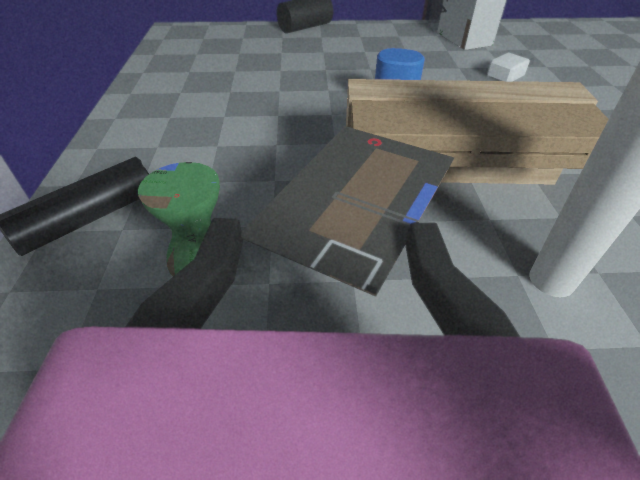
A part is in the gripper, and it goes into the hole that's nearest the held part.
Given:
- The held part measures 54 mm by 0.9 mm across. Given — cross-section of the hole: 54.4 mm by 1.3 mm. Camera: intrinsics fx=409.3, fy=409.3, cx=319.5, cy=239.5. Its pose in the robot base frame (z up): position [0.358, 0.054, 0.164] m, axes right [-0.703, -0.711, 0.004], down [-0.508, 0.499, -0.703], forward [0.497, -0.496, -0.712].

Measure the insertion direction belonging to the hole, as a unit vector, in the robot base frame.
[0.69, -0.72, 0.00]
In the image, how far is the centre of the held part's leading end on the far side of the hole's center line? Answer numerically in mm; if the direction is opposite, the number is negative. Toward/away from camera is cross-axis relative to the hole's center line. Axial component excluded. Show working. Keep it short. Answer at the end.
Leading end at x=397, y=141, hole at x=417, y=151
Gap along the axis ≈ 13.9 mm
Pushed straight in, it lands at x=394, y=126
Its miss has a component of 31.1 px closer to the camera
Scale that way ≈ 1.71 px/mm
Offset = 31.1 / 1.71 = 18.2 mm
Final answer: -18.2
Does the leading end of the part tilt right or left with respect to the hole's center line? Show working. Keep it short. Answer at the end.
Leading end at x=397, y=141
50 mm back along its center line: x=349, y=203
If it were straight, that would be at x=411, y=213
The difference has a component of 58.0 px left
At about 2.62 px/mm, that's 58.0 / 2.62 = 22.1 mm
Its tail end leans asin(22.1 / 50) = 26° that way, so its leading end points right
Final answer: right
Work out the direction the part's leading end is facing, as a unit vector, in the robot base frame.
[0.28, -0.96, 0.01]
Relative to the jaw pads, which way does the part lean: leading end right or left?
right
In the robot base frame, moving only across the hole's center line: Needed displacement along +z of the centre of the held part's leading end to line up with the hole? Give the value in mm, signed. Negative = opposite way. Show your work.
Move right ≈ 8.3 mm, along [-0.68, -0.65, 0.34]
Move farther from the camera ≈ 18.2 mm, along [-0.24, -0.23, -0.94]
z: 8.3 × 0.34 + 18.2 × -0.94 = -14.3 mm
Final answer: -14.3
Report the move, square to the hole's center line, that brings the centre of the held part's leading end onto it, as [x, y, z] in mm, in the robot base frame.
[-10.1, -9.7, -14.4]
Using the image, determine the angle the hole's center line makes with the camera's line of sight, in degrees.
35 deg
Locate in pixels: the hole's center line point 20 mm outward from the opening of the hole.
x=423, y=175
